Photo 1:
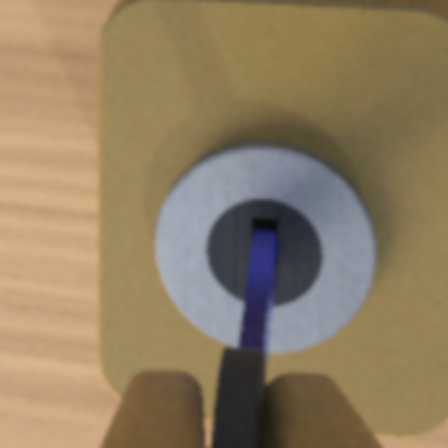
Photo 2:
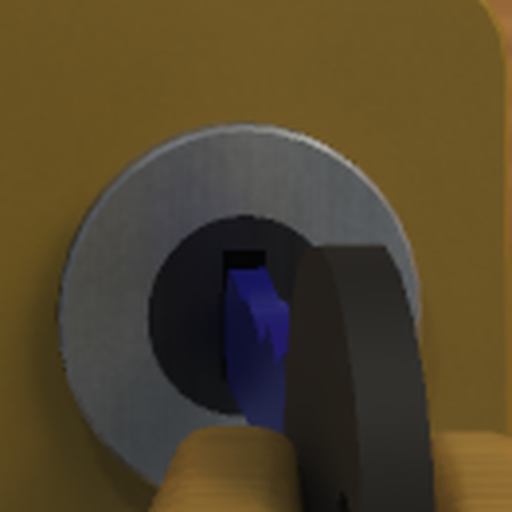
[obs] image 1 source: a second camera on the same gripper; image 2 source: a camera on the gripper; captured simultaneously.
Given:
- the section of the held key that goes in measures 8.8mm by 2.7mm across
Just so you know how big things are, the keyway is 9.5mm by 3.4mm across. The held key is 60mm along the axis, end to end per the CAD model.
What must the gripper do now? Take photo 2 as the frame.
It's lined up and straight, so push it straight in.
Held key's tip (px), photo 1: [265, 252]
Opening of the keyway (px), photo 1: [264, 253]
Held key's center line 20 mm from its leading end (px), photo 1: [255, 340]
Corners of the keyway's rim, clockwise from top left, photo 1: [251, 217], [278, 219], [276, 288], [250, 286]
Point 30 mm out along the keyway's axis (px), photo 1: [246, 392]
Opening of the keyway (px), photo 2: [243, 314]
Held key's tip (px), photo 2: [241, 317]
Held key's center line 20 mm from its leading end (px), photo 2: [280, 377]
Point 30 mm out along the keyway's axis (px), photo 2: [308, 413]
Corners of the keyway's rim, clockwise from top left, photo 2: [222, 250], [265, 250], [264, 379], [220, 380]
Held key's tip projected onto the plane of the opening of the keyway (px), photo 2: [241, 316]
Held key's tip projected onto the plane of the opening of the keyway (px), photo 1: [265, 252]
